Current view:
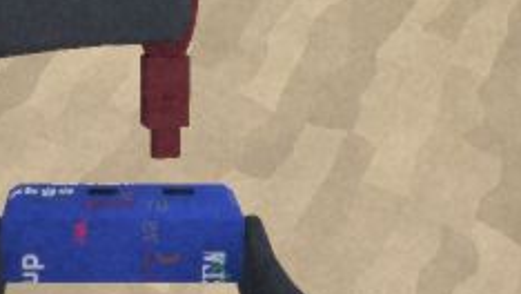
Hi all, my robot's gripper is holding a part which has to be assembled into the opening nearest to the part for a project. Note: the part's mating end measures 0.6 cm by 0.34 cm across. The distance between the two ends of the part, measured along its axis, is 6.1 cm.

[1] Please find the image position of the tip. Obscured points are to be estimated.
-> [164, 156]
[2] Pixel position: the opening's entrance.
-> [178, 191]
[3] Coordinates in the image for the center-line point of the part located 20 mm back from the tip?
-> [165, 60]
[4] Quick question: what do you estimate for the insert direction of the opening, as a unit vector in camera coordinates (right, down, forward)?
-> [0.00, 0.97, 0.24]
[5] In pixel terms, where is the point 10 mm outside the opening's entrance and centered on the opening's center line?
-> [179, 145]
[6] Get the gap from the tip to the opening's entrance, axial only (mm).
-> 8 mm
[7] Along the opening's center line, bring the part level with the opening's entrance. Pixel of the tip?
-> [164, 191]
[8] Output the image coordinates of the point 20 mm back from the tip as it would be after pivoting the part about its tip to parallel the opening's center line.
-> [166, 61]
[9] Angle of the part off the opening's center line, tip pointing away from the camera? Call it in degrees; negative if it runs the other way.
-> -3
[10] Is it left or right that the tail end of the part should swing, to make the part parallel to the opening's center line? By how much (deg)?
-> right, 1°
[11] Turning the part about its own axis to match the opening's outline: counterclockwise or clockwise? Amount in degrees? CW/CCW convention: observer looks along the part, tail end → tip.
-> Unclear from this view: somewhere between 17° clockwise and 19° counterclockwise. A closer look or another angle would help.
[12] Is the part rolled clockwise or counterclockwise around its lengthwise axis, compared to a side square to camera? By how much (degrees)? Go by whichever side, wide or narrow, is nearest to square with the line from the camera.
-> Unclear from this view: somewhere between 11° counterclockwise and 47° counterclockwise. I'd look again from closer, or from another side.
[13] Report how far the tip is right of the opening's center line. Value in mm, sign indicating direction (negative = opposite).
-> -3
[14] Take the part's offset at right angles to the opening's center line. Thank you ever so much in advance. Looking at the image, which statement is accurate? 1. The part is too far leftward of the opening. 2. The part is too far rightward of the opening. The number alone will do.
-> 1
